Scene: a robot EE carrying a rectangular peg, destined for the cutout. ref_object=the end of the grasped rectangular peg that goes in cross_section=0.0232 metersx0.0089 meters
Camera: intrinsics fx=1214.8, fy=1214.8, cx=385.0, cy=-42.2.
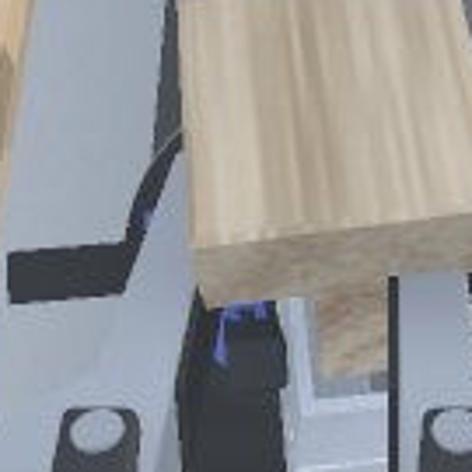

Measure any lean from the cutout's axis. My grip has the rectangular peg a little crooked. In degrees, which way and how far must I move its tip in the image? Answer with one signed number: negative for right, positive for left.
5°
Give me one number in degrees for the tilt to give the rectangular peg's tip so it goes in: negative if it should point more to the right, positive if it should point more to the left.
+5°
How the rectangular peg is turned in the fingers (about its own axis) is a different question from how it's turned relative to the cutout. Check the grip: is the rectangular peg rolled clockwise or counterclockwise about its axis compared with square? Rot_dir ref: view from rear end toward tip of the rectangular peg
counterclockwise
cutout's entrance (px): (341, 310)
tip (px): (344, 293)
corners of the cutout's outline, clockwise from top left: (295, 235), (366, 228), (391, 391), (313, 400)
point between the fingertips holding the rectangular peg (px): (311, 192)
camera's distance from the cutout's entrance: 18.1 cm
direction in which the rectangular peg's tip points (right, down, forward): [0.00, 0.66, 0.75]
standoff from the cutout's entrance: 7 mm
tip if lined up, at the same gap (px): (344, 288)
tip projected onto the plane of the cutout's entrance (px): (341, 315)
